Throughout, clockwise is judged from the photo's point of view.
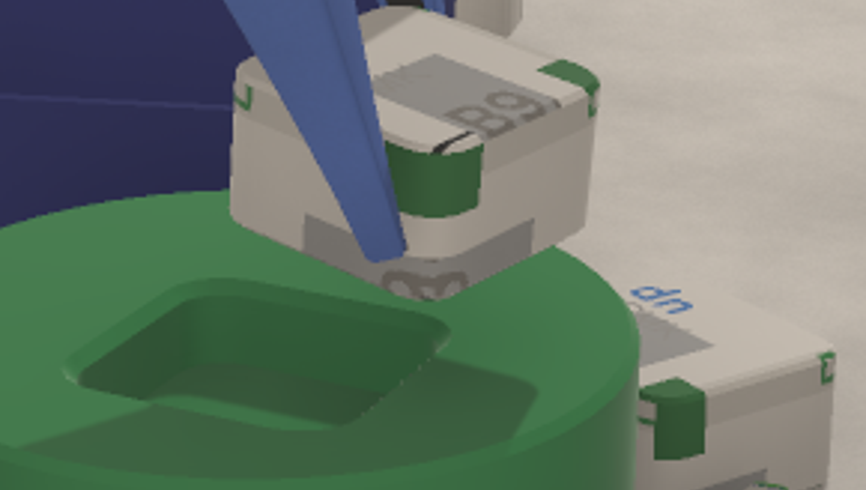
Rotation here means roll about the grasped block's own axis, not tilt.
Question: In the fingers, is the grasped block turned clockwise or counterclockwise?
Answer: Clockwise
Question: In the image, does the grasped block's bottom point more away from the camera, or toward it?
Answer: Away
